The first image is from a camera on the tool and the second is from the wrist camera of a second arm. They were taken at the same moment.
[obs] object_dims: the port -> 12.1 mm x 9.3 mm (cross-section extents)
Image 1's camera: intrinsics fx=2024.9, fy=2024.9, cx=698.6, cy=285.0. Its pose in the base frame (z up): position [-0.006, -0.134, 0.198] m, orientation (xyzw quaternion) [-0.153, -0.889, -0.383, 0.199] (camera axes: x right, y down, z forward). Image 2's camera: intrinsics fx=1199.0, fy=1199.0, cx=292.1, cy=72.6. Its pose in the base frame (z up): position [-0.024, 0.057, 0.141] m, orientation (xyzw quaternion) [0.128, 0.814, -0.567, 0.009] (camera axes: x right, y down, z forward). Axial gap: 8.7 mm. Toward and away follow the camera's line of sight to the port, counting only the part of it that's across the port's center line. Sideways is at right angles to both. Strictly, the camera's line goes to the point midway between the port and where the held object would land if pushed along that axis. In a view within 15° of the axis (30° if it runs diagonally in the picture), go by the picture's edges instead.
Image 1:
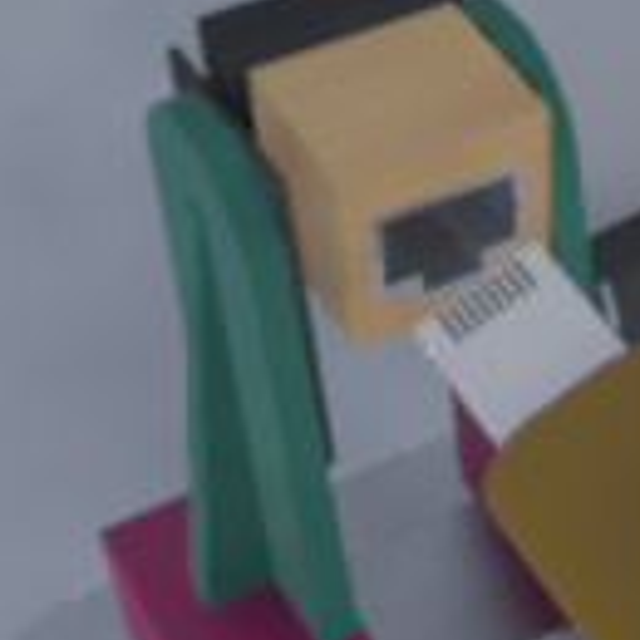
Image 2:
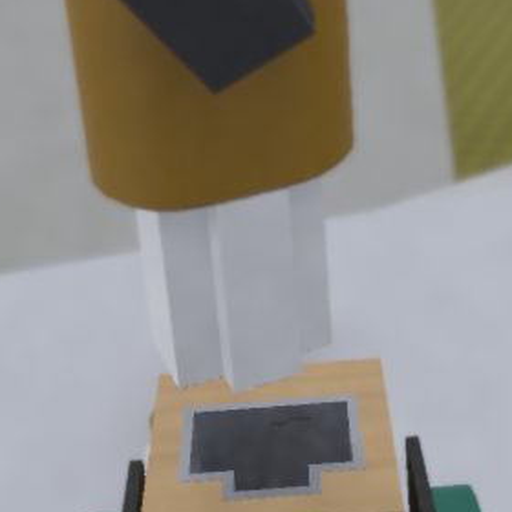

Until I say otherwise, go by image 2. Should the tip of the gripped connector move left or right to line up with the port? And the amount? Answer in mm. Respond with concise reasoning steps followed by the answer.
Tip at (241, 344), port at (270, 436)
Gap along the axis ≈ 8.7 mm
Pushed straight in, it lands at (252, 440)
Its miss has a component of 18.9 px left
Scale that way ≈ 13.2 px/mm
Offset = 18.9 / 13.2 = 1.4 mm
So: right, 1.4 mm
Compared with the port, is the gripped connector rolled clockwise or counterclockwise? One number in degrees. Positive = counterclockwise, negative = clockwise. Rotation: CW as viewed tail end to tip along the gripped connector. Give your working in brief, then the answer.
Across its tip, its midline runs from (165, 366) to (314, 323)
Matched to the port, that would run from (162, 349) to (321, 338)
So it's rolled about 21° counterclockwise
So: 21
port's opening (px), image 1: (449, 230)
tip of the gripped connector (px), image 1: (486, 305)
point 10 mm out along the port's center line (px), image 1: (510, 306)
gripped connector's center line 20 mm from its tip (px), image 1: (622, 474)
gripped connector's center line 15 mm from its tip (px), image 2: (224, 160)
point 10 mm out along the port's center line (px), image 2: (259, 325)
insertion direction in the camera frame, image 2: [0.07, 0.92, 0.38]
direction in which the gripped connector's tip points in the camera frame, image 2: [0.07, 0.92, 0.38]
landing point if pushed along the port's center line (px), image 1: (434, 239)
